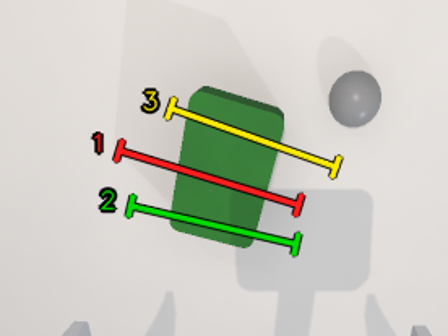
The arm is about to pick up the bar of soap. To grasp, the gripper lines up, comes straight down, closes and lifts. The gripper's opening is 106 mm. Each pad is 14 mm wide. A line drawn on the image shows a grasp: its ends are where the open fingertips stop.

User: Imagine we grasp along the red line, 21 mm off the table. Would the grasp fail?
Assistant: No.
